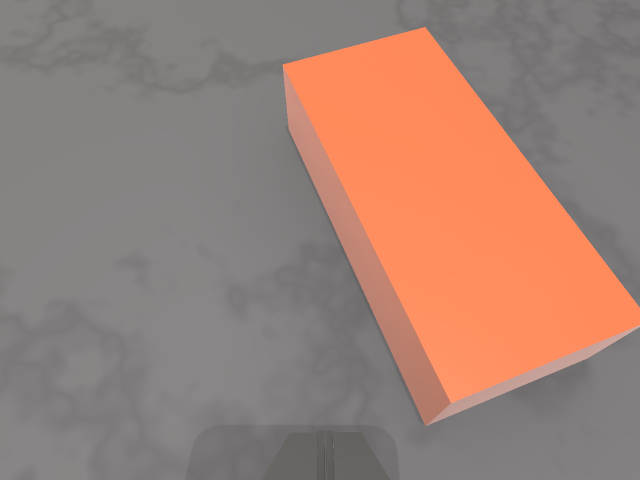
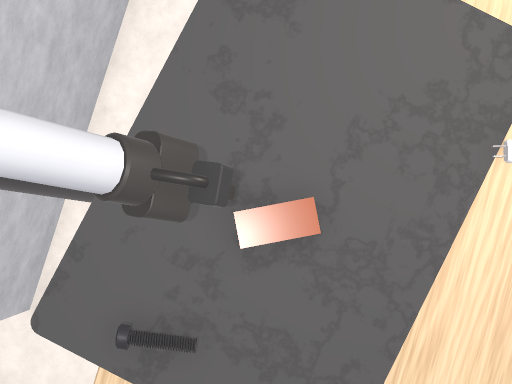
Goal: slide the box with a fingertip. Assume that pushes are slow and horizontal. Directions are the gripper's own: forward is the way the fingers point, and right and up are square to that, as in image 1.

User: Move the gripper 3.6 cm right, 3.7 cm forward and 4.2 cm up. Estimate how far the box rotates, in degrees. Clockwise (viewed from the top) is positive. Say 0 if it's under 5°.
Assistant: -33

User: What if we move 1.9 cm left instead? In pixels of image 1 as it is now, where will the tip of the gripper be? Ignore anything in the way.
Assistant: (233, 456)

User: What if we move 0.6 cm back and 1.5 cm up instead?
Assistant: (324, 403)
